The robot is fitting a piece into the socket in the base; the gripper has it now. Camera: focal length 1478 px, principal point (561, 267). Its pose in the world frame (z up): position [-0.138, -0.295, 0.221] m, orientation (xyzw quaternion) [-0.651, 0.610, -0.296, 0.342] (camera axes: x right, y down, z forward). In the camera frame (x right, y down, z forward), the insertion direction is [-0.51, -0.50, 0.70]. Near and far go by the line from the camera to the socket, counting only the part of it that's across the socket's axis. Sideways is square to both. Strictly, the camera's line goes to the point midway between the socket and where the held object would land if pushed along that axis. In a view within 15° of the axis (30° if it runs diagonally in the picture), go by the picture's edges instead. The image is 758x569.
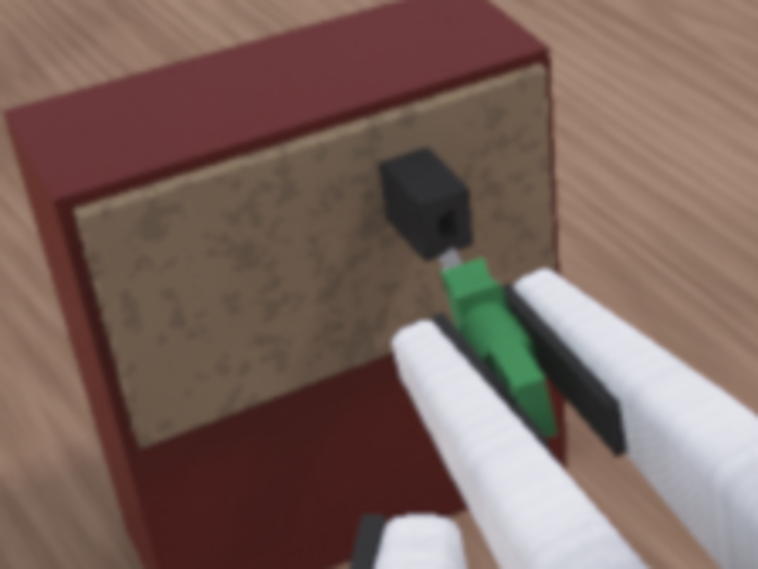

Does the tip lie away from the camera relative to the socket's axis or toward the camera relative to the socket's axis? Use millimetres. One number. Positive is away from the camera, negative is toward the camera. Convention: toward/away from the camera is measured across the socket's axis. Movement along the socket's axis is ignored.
-4.8

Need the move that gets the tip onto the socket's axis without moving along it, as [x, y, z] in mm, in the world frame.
[3.4, -4.8, -2.1]

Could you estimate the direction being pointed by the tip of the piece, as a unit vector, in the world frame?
[0.91, 0.38, -0.18]

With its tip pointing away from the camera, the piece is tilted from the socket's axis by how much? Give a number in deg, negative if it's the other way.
15

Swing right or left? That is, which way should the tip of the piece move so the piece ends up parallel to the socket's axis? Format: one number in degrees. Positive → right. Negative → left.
-5

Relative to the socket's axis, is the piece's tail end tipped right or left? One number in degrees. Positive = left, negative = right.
5

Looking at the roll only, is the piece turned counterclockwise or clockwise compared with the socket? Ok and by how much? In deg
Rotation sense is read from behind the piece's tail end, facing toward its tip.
Hard to tell from this view: probably between 6 degrees clockwise and 28 degrees counterclockwise. I'd look again from closer, or from another side.

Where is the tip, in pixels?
(449, 264)

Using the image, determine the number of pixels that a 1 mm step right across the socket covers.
5.9

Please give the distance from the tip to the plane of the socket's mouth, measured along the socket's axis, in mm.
12.9

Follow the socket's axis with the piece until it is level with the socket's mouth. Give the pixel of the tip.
(415, 226)
